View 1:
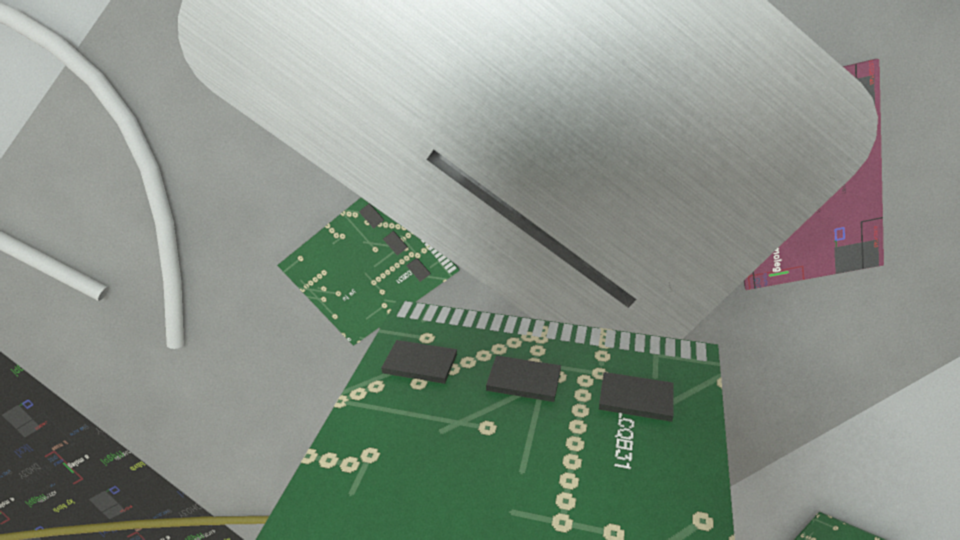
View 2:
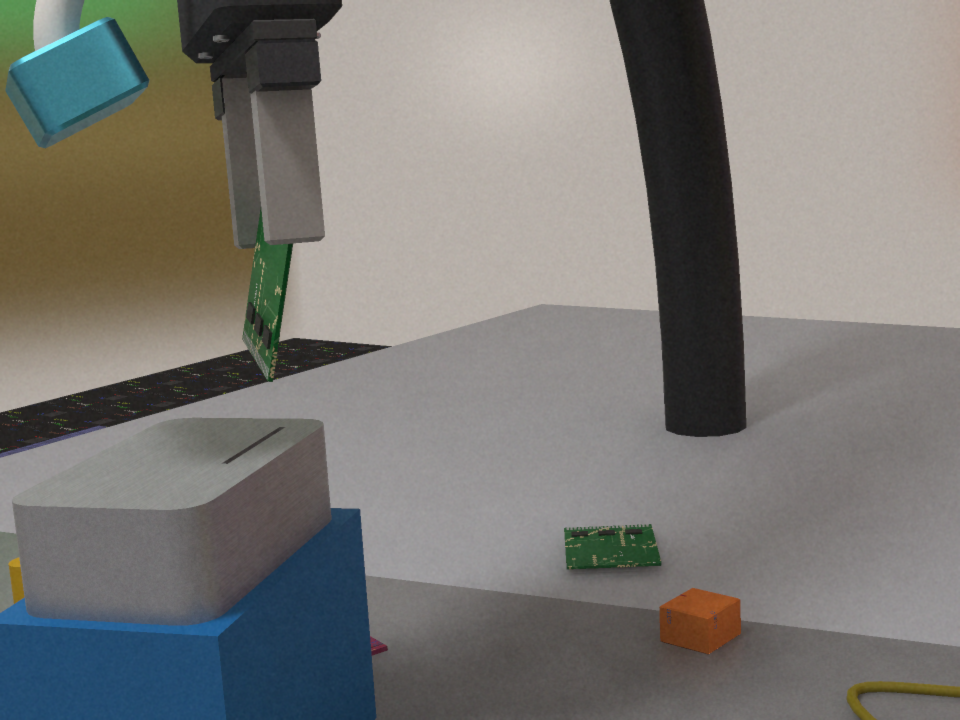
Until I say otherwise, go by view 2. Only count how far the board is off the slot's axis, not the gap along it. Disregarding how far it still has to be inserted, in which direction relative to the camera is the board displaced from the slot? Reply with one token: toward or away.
away
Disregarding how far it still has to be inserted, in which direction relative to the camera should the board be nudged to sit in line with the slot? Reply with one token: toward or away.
toward
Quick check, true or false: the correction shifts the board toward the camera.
True
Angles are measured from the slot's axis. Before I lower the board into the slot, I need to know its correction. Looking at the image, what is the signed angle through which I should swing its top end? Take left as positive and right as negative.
12.7°
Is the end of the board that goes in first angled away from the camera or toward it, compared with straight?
away
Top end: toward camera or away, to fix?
away
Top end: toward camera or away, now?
toward
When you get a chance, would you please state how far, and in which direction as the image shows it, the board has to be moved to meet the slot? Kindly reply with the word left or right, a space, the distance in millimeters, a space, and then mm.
left 3 mm
